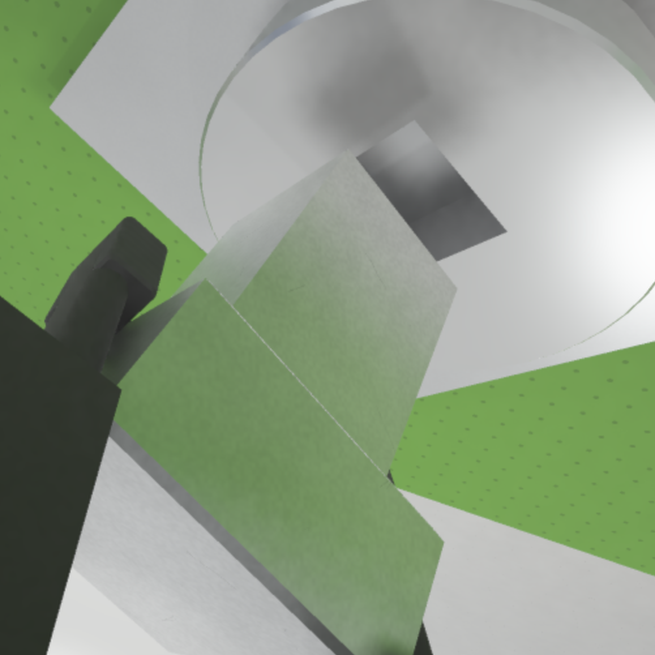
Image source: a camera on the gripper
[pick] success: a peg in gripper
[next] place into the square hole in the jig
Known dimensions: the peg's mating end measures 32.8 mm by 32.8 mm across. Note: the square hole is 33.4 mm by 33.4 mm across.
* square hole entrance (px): (398,211)
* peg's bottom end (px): (337,254)
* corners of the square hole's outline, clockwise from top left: (298,193), (414,119), (507,231), (385,283)
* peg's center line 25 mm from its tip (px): (285,338)
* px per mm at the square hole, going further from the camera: 3.5
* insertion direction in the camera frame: [0.36, -0.70, 0.61]
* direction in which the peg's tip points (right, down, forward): [0.47, -0.62, 0.63]
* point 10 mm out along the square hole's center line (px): (389,240)
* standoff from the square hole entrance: 26.3 mm
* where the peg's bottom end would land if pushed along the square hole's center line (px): (366,176)
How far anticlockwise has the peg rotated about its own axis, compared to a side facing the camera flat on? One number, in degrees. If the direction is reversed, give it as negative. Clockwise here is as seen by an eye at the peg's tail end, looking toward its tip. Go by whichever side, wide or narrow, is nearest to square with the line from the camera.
-25
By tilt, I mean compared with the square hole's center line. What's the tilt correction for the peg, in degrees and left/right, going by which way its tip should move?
7° left
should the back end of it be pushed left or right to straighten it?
right
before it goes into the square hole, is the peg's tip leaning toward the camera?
no
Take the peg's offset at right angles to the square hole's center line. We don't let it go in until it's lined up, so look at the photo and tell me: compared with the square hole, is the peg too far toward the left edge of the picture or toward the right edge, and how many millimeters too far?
Toward the left edge, 9.1 mm
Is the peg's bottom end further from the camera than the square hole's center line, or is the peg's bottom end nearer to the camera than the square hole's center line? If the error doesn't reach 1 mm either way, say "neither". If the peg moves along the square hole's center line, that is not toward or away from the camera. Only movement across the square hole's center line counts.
nearer
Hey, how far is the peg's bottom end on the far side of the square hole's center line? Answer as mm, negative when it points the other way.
-6.9
